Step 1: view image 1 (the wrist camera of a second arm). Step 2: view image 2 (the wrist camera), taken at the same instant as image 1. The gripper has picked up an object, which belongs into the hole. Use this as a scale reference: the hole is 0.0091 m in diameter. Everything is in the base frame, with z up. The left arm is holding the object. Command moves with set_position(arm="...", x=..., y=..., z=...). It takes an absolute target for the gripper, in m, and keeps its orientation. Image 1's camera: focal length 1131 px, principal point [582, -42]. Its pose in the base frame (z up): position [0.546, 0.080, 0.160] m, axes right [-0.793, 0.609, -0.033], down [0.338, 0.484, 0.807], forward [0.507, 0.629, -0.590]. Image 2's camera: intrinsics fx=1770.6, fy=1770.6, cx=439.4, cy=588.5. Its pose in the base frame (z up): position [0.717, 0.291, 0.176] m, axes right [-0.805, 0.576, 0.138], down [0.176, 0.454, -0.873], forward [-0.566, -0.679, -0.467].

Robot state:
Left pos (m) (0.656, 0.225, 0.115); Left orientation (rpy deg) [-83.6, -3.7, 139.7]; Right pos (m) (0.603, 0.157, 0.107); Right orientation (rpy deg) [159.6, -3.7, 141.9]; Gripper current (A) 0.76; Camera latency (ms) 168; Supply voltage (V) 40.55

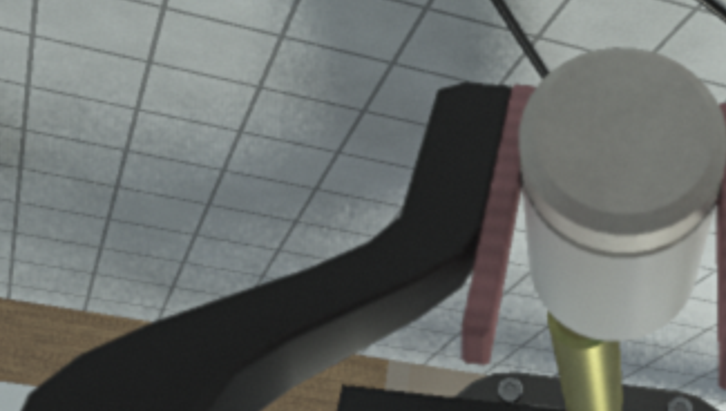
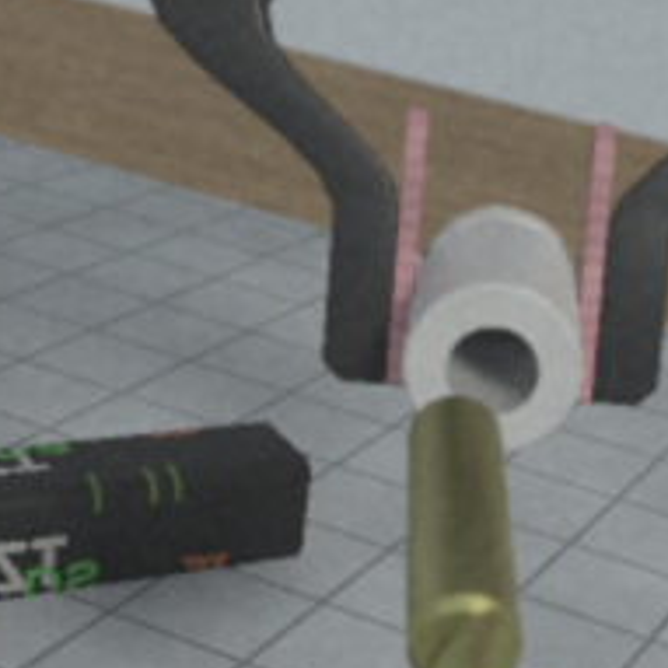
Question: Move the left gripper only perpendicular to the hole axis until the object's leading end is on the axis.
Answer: set_position(arm="left", x=0.654, y=0.227, z=0.115)

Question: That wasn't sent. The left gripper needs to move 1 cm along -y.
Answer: set_position(arm="left", x=0.656, y=0.215, z=0.115)

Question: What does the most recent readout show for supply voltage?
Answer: 40.55 V
